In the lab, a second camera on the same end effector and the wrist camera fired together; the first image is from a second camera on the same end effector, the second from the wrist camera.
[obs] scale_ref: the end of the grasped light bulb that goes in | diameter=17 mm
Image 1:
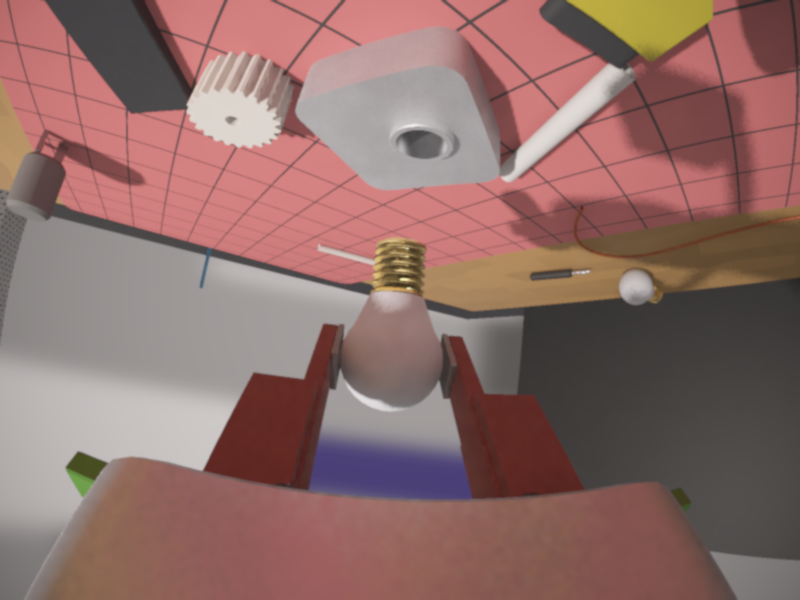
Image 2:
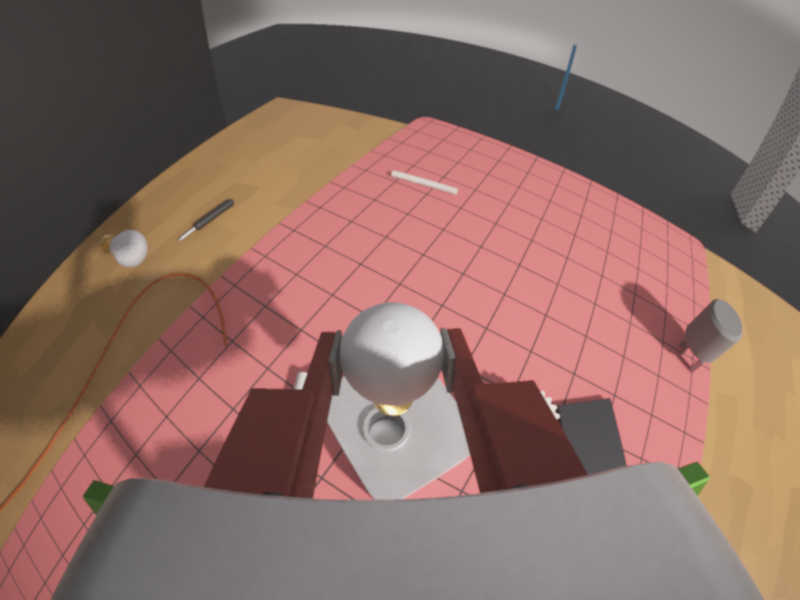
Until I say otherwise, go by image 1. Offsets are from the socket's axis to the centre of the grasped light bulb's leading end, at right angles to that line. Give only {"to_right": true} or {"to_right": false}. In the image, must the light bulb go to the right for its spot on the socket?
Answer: {"to_right": true}
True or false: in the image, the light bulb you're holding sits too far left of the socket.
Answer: True
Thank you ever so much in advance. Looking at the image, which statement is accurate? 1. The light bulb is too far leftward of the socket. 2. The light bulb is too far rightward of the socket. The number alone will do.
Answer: 1
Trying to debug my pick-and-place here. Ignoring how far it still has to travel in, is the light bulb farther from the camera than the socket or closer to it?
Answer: Farther
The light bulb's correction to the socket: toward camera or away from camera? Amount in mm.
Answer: Toward camera, 1.8 mm.
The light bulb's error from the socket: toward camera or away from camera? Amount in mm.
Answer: Away from camera, 1.8 mm.
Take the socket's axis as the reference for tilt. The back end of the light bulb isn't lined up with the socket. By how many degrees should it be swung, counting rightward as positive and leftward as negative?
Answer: -2.0°
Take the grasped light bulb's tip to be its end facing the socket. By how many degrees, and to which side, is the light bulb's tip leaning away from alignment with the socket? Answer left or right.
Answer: 2.0 degrees, left
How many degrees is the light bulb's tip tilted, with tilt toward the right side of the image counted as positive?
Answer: -2.0°
